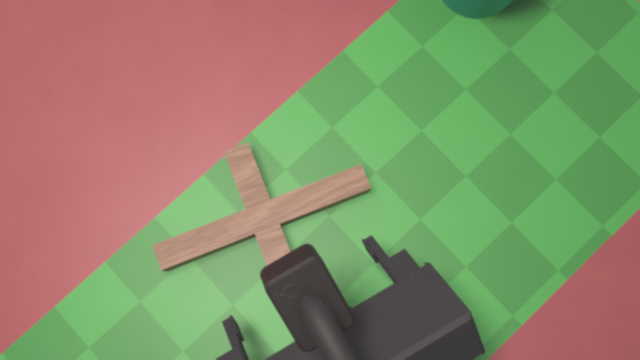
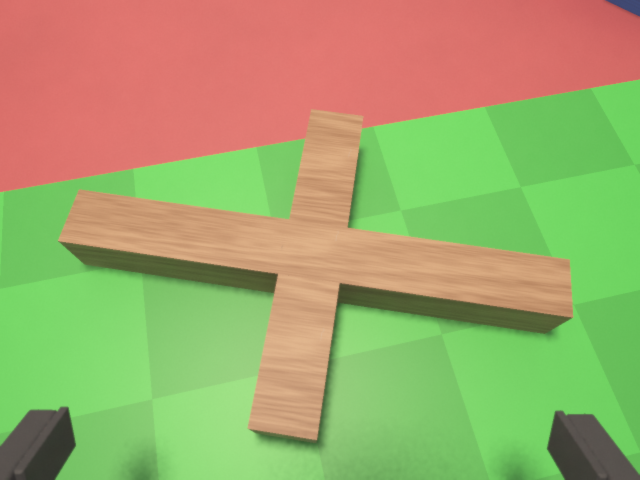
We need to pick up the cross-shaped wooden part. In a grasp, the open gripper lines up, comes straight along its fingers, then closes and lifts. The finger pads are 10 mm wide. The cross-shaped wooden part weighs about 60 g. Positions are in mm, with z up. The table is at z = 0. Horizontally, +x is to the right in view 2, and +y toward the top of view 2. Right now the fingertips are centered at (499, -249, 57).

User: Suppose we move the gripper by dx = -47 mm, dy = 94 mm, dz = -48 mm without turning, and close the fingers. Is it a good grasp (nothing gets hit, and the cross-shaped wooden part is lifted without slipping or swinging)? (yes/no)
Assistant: no
